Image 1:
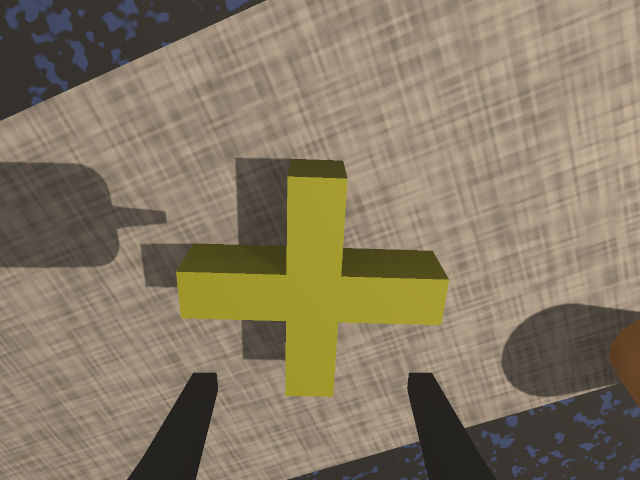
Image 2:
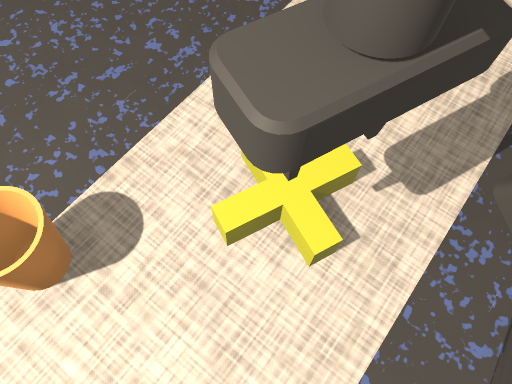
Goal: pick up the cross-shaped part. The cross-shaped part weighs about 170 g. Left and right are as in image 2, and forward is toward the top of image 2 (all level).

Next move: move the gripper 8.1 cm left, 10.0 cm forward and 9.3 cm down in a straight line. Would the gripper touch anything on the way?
No
